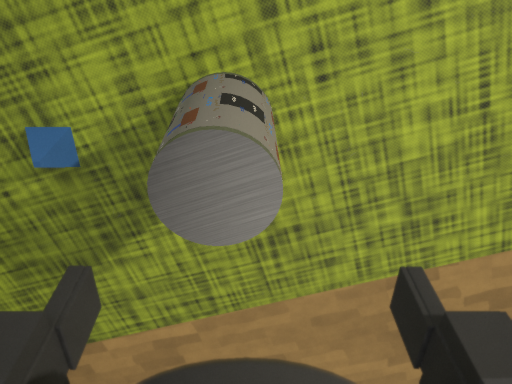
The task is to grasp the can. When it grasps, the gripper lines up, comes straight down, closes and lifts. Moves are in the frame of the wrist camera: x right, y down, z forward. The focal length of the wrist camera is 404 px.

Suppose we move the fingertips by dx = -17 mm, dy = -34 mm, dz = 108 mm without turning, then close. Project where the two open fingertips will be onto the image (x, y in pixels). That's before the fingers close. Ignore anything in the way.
(141, 184) and (302, 185)

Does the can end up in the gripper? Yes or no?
Yes
